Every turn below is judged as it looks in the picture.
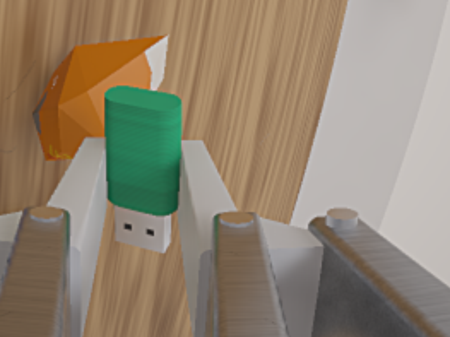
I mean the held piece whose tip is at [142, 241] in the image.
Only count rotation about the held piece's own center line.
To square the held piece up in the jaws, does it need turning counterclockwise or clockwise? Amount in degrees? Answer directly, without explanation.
20° counterclockwise
